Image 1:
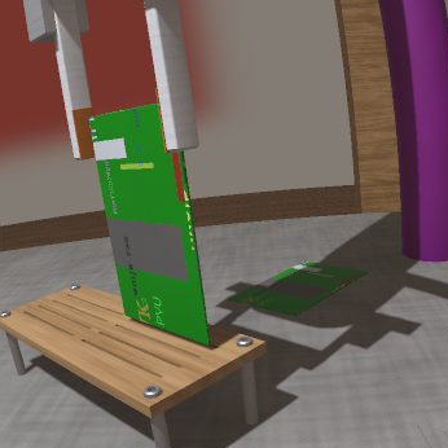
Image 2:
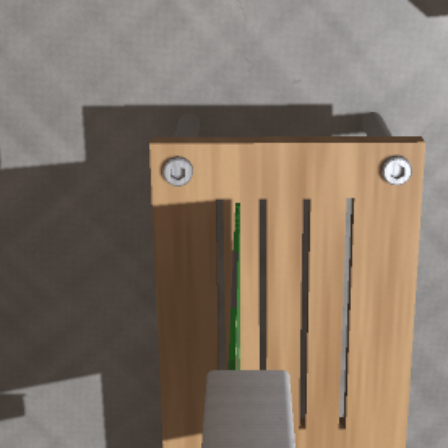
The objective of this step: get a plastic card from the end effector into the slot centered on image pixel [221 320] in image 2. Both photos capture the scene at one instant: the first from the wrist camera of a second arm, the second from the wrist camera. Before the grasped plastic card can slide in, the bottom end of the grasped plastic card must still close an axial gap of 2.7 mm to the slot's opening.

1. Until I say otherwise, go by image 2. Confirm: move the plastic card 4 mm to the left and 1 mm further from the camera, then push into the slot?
Yes. It's already straight, so go ahead.
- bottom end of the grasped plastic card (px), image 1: (163, 328)
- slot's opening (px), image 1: (170, 331)
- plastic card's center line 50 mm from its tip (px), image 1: (142, 205)
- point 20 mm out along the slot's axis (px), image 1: (163, 285)
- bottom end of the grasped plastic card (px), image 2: (238, 324)
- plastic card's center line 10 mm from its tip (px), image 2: (237, 348)
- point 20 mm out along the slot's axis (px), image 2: (218, 371)
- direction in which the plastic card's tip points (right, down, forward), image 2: [0.00, -0.33, 0.95]
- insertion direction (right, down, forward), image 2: [0.00, -0.33, 0.95]
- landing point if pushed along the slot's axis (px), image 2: (238, 317)
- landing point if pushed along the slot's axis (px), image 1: (164, 334)
